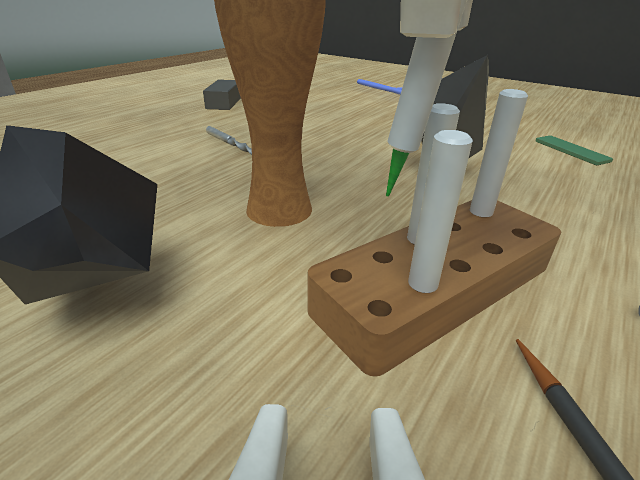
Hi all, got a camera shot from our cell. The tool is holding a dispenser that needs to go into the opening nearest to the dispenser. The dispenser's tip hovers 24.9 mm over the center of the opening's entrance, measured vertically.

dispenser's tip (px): [387, 195]
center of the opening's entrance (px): [382, 257]
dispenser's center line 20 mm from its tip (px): [404, 138]
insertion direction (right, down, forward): [-0.02, 0.83, 0.55]
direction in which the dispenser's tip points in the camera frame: [-0.18, 0.82, 0.54]
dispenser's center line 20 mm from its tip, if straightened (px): [394, 137]
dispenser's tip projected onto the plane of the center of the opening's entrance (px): [379, 256]
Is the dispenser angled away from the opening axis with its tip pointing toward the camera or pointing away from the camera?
toward
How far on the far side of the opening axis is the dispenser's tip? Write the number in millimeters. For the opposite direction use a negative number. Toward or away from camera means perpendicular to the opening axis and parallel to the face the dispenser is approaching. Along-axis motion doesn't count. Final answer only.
0
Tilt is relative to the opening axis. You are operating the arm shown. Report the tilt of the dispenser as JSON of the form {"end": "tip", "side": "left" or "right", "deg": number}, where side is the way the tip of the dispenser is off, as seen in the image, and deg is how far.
{"end": "tip", "side": "left", "deg": 8.9}
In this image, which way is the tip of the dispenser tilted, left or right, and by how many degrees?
Left, 8.9 degrees
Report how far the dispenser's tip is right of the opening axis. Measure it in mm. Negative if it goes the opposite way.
-1
